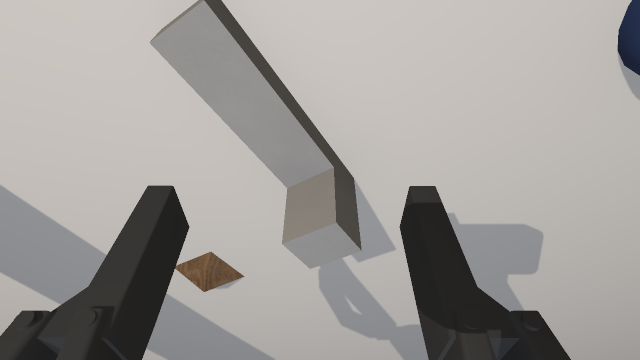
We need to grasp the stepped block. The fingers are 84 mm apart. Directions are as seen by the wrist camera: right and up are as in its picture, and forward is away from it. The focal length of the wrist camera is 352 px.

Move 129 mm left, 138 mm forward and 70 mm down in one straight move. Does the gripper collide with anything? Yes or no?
Yes
